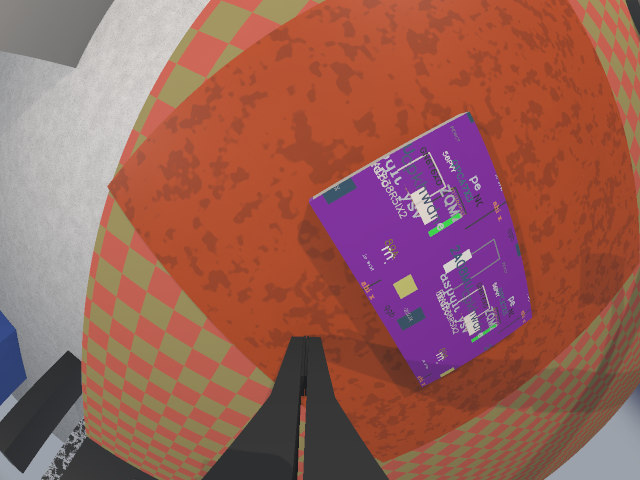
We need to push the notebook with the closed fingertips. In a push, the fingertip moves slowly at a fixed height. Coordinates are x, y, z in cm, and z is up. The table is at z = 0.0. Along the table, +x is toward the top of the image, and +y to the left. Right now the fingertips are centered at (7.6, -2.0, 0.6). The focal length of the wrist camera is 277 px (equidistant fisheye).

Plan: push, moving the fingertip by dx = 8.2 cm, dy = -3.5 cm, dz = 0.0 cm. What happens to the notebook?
It slides, and turns clockwise by about 25° (seen from above).
